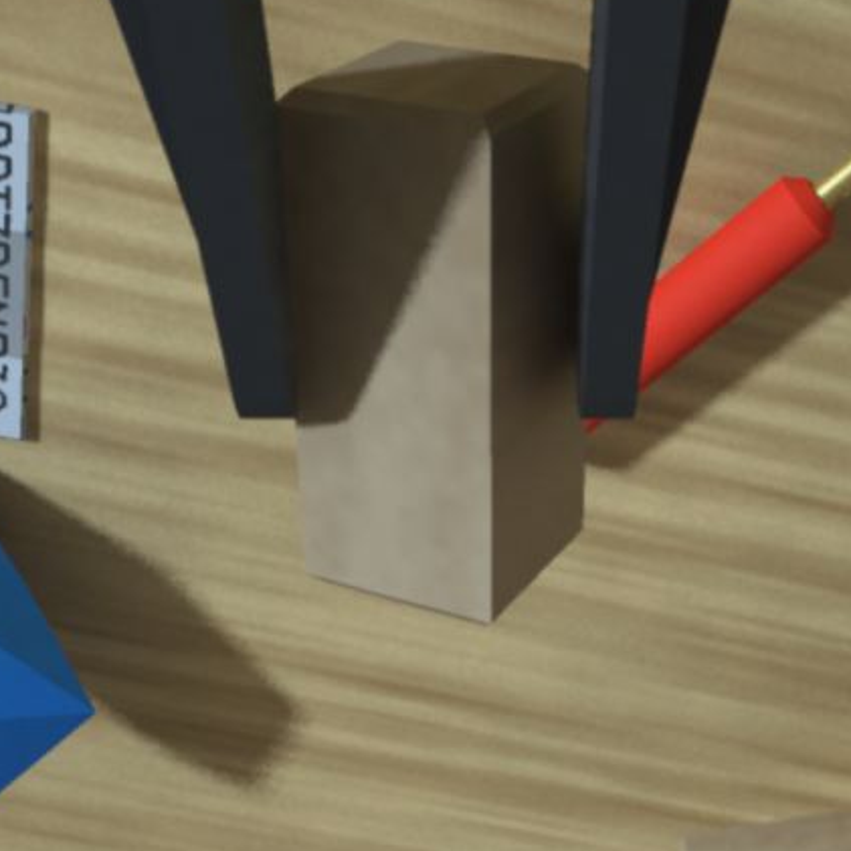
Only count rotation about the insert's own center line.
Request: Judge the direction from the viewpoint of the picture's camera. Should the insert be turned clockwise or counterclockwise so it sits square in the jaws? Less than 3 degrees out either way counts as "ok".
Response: counterclockwise
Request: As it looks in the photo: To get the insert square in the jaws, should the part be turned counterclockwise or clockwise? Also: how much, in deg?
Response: 27 degrees counterclockwise
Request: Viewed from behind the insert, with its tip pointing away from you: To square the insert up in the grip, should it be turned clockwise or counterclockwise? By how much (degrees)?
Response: 27 degrees counterclockwise
